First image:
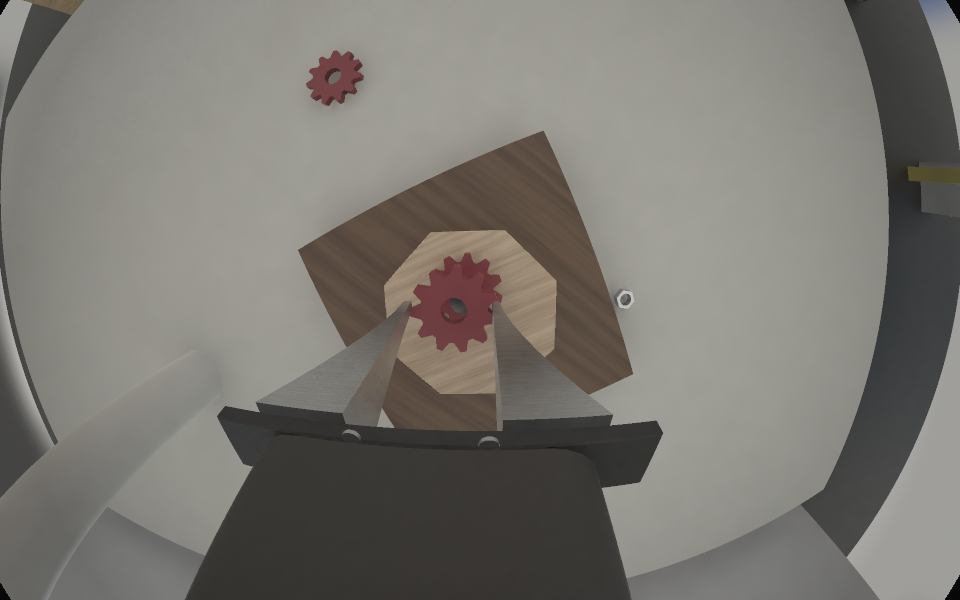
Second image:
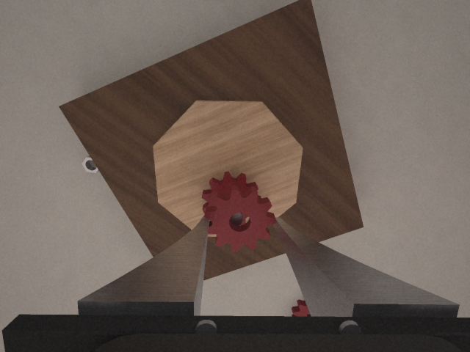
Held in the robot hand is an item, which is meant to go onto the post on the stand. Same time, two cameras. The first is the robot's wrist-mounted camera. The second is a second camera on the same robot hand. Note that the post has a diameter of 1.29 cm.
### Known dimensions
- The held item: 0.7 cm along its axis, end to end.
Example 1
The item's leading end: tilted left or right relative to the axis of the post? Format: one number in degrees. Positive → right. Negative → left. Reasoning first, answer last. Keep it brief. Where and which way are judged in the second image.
Leading end at (239, 216)
10 mm back along its center line: (240, 225)
If it were straight, that would be at (240, 225)
The difference has a component of 0.0 px right
At about 1.67 px/mm, that's 0.0 / 1.67 = 0.0 mm
Its back end leans asin(0.0 / 10) = 0° that way
Answer: 0
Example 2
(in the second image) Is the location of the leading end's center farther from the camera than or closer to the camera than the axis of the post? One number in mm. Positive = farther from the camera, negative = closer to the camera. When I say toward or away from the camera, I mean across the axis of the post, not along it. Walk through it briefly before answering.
The second image: leading end at (239, 216), post at (232, 219)
The first image: leading end at (454, 307), post at (462, 301)
Let g be the gap along the axis, d the offset away from the second image's camera, and s the offset to the right in the second image
s ≈ 4.1 mm
In the second image it looks -1.3 mm out along the axis: 0.51 g + 0.86 d - 0.02 s = -1.3
In the first image it looks 3.8 mm out along the axis: 0.25 g - 0.91 d + 0.34 s = 3.8
Solving: g = 1.4 mm, d = -2.3 mm
Answer: -2.3
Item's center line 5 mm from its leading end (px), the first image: (454, 309)
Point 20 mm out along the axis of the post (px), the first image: (460, 312)
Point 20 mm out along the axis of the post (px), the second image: (234, 237)
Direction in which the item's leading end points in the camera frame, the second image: [-0.03, -0.36, 0.93]
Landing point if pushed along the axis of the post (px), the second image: (239, 215)
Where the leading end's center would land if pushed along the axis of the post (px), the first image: (455, 306)
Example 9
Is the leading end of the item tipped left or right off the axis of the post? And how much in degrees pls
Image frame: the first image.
0 deg
